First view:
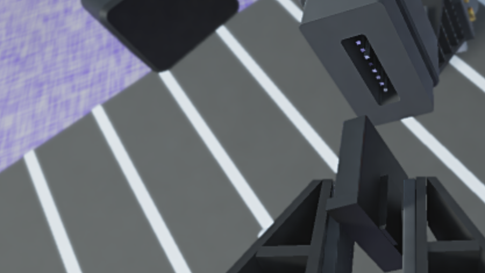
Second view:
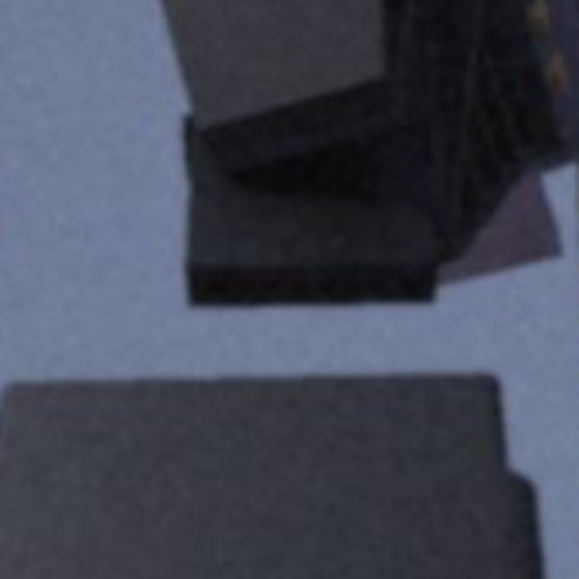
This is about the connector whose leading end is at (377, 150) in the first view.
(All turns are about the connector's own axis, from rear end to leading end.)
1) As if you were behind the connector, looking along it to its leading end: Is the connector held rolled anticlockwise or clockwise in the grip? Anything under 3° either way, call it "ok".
Anticlockwise
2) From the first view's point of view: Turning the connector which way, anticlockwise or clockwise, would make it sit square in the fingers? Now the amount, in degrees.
Clockwise, 20°
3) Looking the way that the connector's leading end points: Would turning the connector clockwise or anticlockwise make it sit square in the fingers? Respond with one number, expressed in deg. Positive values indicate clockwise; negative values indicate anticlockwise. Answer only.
+20
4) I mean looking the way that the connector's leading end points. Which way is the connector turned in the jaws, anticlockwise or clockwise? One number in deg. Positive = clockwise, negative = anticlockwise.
-20
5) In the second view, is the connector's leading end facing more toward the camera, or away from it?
Toward
